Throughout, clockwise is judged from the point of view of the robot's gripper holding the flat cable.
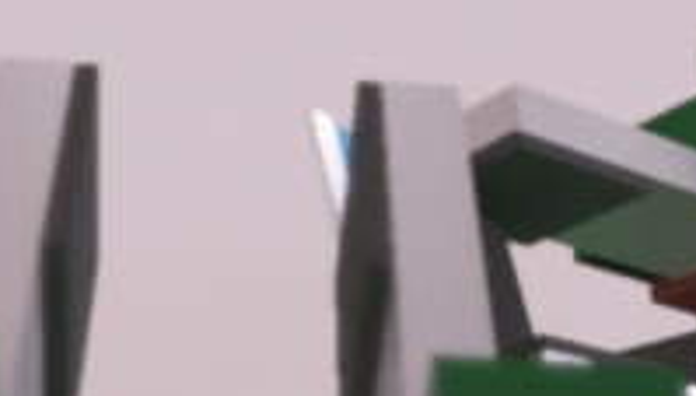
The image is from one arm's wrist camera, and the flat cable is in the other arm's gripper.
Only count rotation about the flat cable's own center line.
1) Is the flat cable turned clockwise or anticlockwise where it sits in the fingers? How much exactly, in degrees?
8° clockwise

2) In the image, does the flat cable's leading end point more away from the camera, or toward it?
toward
